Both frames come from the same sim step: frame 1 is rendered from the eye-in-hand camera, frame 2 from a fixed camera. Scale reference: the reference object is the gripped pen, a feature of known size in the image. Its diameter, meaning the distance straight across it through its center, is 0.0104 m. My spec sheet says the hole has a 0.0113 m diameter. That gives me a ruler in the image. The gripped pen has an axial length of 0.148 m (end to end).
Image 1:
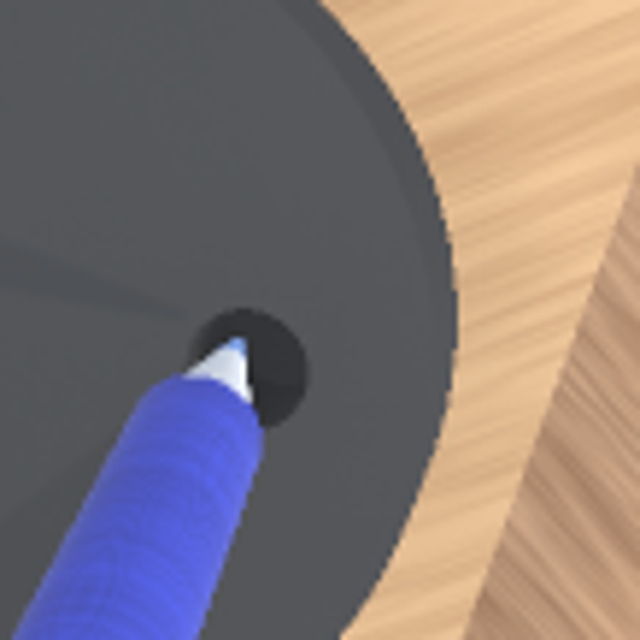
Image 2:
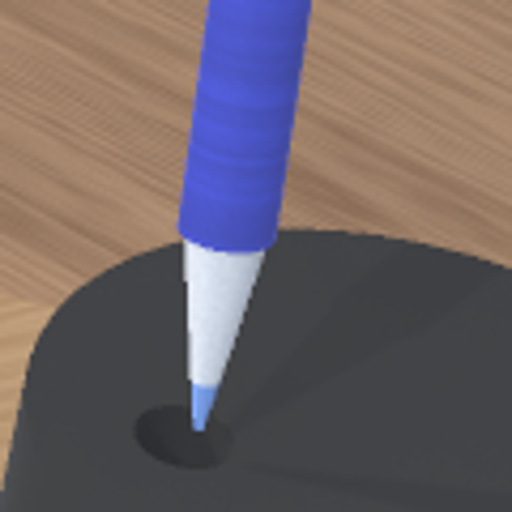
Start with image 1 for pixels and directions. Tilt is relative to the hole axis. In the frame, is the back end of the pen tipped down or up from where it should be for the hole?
down
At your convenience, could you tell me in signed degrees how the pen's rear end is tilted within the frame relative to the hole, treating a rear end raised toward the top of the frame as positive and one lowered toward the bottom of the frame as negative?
-9°
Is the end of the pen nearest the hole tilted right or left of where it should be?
left
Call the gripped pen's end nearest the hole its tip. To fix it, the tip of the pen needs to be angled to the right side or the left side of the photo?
It needs to be angled to the right side.
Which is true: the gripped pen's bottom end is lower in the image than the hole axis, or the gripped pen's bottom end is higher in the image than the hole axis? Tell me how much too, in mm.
Higher, 3.1 mm
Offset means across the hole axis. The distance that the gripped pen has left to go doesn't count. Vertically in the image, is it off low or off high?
High
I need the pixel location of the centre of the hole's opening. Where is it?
x=247, y=370
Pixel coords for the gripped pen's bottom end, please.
x=237, y=343
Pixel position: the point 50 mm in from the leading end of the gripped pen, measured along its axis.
x=134, y=579
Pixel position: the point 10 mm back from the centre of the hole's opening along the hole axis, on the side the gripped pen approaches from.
x=227, y=391
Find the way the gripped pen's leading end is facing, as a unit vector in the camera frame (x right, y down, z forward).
[-0.03, -0.45, 0.89]
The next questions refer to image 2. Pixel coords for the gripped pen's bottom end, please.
x=198, y=428
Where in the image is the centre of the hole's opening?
x=184, y=437
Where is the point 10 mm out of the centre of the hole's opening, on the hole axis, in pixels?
x=202, y=363
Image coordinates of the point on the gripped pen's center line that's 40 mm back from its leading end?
x=247, y=86
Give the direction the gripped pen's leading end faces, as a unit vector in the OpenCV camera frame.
[-0.09, 0.88, 0.46]
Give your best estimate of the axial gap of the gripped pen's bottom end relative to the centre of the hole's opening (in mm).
3.5 mm
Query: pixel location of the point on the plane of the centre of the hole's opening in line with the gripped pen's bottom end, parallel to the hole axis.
x=192, y=454
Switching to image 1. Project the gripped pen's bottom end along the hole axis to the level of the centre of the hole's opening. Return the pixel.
x=244, y=337
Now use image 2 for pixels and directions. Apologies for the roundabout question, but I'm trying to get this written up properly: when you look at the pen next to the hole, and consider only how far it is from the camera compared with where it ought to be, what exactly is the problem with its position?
It's too close to the camera
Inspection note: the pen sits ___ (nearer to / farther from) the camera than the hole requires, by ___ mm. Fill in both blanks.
Nearer to, 2.8 mm
